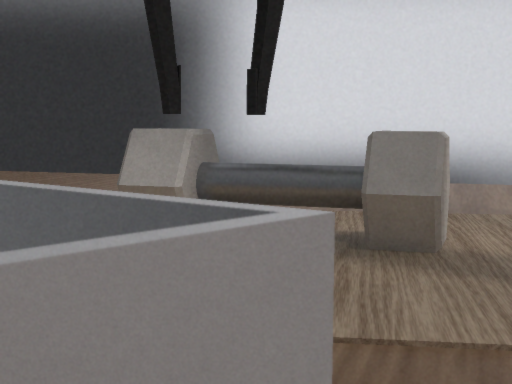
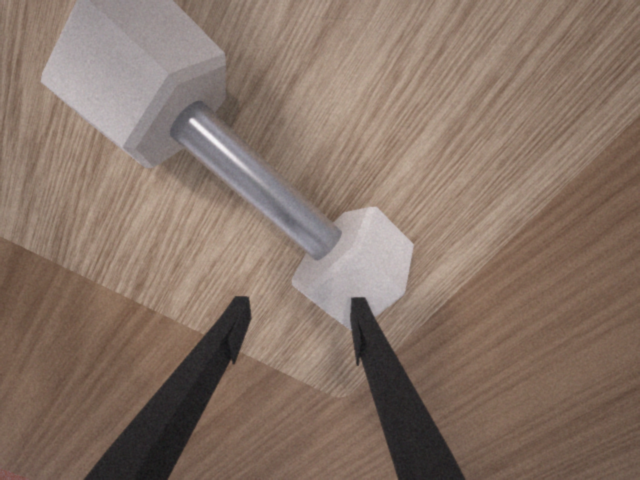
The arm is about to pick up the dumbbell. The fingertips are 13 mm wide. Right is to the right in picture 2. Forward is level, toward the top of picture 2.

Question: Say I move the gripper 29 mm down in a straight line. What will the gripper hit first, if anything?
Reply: The dumbbell
